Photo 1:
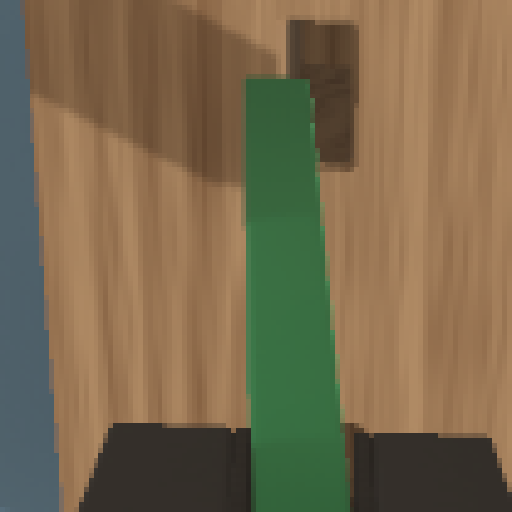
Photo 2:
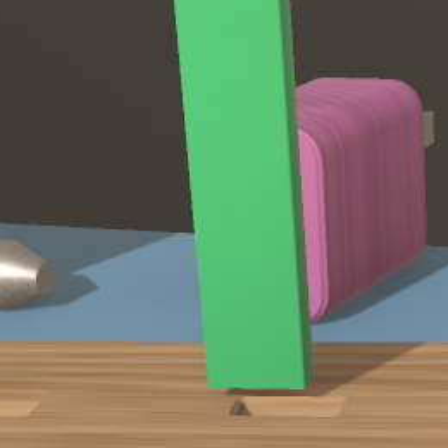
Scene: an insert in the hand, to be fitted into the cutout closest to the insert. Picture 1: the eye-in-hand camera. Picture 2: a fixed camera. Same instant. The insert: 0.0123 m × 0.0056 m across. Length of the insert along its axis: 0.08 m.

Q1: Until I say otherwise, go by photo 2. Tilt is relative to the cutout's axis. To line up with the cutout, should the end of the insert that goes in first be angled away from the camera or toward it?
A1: toward

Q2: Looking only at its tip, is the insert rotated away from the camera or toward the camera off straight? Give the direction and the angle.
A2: Away from the camera, 5°

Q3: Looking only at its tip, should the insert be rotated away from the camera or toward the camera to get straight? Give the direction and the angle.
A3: Toward the camera, 5°

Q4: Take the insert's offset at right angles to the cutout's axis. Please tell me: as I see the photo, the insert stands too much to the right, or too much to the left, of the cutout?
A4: Too much to the left

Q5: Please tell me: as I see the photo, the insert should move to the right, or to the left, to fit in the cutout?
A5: To the right

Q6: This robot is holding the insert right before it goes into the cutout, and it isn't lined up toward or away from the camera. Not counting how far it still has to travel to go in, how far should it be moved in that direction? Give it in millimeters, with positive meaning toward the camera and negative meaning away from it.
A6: +4.2 mm

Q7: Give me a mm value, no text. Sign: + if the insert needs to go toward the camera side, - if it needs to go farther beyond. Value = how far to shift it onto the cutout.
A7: 4.2
